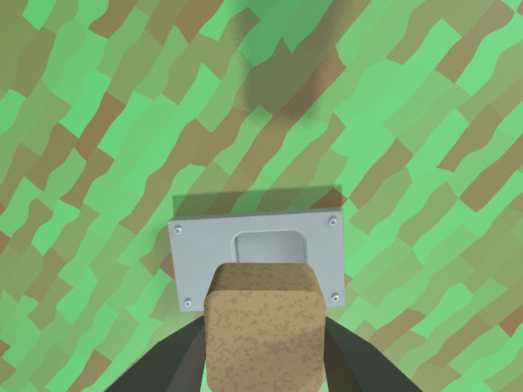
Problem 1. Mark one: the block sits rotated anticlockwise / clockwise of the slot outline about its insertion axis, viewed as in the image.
clockwise
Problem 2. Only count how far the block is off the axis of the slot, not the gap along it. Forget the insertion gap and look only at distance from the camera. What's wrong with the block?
Too close to the camera.
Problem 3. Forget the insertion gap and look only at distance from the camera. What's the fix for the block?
Move it away from the camera.
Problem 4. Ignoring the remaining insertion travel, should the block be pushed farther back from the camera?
Yes.
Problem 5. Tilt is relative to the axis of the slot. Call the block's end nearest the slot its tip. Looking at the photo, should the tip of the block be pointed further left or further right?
It should be pointed further right.
